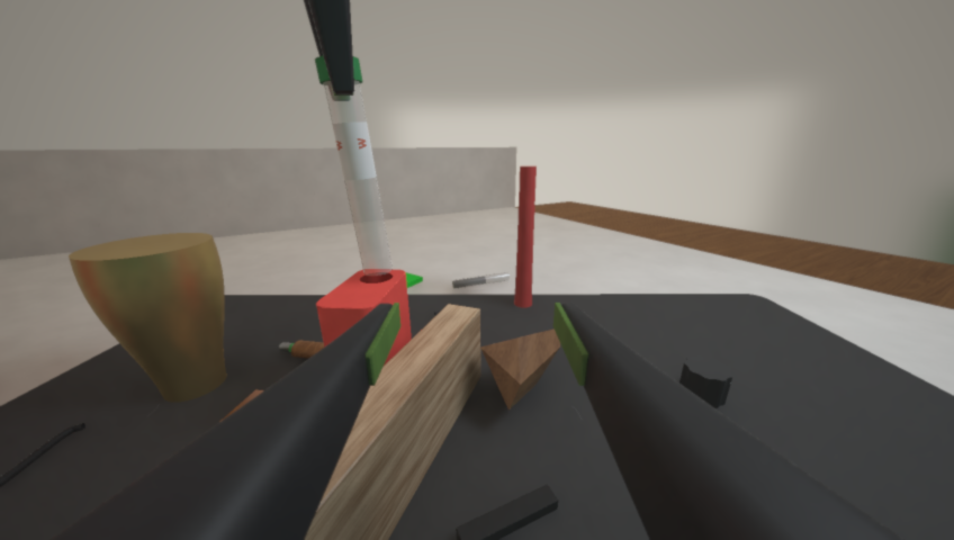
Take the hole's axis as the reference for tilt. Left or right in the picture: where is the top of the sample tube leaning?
Left

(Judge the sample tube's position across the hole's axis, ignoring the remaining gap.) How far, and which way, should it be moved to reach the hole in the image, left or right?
2 mm left
